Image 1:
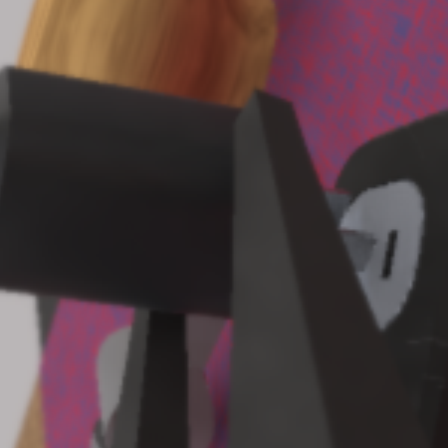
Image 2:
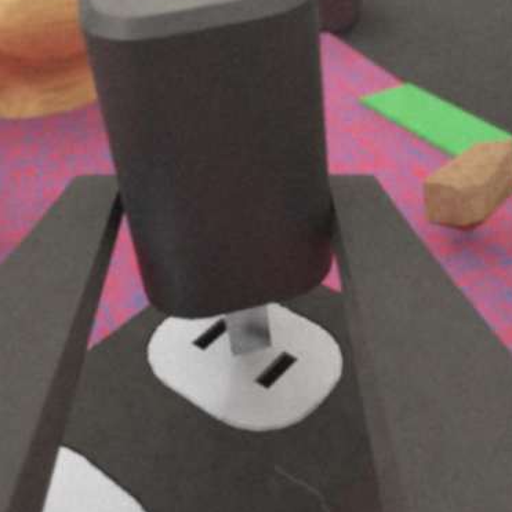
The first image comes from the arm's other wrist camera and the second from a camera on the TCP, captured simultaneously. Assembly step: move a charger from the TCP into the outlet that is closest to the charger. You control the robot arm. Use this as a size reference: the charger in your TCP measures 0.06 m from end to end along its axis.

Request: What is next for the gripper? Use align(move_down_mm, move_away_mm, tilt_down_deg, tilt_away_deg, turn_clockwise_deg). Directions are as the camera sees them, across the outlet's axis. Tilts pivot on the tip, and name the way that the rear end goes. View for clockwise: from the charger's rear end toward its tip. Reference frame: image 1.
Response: align(3.6, -4.6, -6, 2, -39)
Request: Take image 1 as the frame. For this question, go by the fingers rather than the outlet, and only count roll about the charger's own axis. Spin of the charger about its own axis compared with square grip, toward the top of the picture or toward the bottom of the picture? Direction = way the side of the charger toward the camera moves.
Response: up
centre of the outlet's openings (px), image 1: (369, 257)
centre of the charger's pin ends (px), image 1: (357, 230)
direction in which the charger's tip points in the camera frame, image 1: [0.94, 0.14, 0.31]
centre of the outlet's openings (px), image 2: (243, 350)
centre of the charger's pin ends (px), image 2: (242, 319)
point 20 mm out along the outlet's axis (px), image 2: (238, 245)
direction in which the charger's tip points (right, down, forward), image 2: [0.11, 0.86, 0.50]
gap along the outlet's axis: 1.1 mm
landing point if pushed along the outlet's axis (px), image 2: (243, 324)
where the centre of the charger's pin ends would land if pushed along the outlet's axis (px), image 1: (363, 232)
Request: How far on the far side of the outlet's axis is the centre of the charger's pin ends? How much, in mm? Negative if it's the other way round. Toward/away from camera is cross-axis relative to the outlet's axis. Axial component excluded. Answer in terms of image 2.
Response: 5.8
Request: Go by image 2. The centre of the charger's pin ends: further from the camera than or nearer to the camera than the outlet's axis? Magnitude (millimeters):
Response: further, 5.8 mm
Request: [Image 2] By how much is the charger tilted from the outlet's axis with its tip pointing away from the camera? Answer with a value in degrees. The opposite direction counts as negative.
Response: 5
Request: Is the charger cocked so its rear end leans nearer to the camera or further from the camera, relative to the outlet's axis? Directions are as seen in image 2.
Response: nearer
